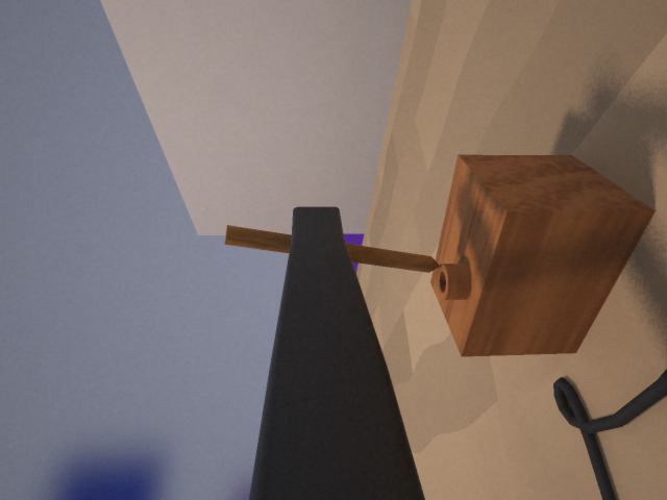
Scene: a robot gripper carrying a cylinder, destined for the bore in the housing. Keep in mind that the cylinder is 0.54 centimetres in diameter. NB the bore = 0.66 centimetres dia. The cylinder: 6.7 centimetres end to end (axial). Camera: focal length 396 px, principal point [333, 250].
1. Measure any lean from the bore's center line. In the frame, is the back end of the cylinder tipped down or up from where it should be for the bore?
up

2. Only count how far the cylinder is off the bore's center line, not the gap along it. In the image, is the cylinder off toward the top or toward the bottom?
Top

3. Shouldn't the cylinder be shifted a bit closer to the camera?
Yes

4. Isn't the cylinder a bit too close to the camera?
No

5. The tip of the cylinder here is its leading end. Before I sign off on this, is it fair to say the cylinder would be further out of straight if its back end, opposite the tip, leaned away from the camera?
No

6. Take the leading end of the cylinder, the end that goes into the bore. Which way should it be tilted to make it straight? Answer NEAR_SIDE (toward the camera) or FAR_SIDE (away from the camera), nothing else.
NEAR_SIDE

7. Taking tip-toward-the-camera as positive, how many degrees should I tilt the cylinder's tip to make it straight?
15.0 degrees
